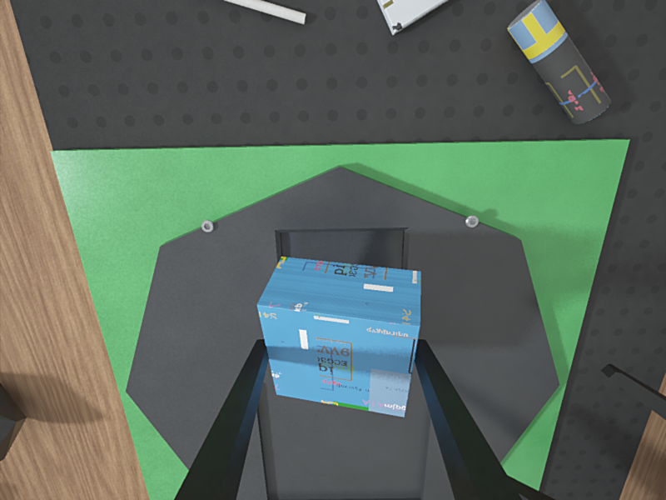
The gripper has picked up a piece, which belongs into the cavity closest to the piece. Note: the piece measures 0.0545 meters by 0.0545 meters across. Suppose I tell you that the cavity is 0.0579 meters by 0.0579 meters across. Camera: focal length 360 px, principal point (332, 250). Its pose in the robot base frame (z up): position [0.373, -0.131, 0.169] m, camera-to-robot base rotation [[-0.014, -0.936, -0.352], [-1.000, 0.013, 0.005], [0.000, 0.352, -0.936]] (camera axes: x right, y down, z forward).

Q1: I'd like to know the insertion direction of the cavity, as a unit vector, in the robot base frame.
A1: [0.00, 0.00, -1.00]
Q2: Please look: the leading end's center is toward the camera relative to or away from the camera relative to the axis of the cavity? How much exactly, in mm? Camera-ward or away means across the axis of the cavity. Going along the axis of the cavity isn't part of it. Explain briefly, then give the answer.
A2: Leading end at (349, 312), cavity at (342, 289)
Gap along the axis ≈ 21.5 mm
Pushed straight in, it lands at (347, 289)
Its miss has a component of 0.9 px away from the camera
Scale that way ≈ 1.84 px/mm
Offset = 0.9 / 1.84 = 0.5 mm
Answer: 0.5 mm away
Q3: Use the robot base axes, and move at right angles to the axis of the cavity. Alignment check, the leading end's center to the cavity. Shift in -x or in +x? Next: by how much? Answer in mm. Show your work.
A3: Move right ≈ -2.1 mm, along [0.06, -1.00, 0.00]
Move away from the camera ≈ -0.5 mm, along [-1.00, -0.06, 0.00]
x: -2.1 × 0.06 + -0.5 × -1.0 = 0.4 mm
Answer: 0.4 mm +x
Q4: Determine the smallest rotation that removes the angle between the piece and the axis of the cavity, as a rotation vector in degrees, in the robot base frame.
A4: [12, 16, 0]
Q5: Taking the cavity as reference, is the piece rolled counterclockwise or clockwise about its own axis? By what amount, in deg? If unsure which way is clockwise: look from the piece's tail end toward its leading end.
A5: 1° clockwise
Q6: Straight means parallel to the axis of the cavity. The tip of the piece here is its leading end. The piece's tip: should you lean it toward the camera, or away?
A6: away
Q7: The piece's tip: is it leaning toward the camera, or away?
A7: toward
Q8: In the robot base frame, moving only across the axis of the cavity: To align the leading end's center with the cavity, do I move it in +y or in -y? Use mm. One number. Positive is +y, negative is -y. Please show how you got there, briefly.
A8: Move right ≈ -2.1 mm, along [0.06, -1.00, 0.00]
Move away from the camera ≈ -0.5 mm, along [-1.00, -0.06, 0.00]
y: -2.1 × -1.0 + -0.5 × -0.06 = 2.1 mm
Answer: 2.1
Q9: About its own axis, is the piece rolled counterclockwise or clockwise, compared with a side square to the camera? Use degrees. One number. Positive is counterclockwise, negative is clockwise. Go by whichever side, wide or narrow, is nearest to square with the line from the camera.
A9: 9
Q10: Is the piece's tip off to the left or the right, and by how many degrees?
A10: The right, 13°
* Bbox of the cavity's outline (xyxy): [279, 231, 405, 340]
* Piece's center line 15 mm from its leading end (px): (342, 339)
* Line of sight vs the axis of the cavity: 27°
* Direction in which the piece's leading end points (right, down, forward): [0.20, -0.59, 0.78]
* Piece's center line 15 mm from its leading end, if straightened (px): (350, 332)
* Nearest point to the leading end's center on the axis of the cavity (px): (344, 311)
